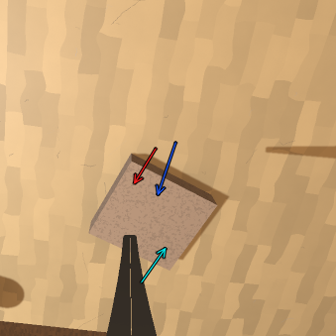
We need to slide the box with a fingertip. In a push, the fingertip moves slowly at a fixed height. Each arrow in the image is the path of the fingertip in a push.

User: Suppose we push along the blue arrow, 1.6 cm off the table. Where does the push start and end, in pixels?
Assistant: From (175, 142) to (158, 194)

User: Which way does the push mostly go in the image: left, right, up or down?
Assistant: down

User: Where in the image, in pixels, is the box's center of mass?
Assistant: (151, 213)

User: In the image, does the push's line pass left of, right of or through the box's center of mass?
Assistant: Through it

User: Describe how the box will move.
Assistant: It slides along with almost no turn.
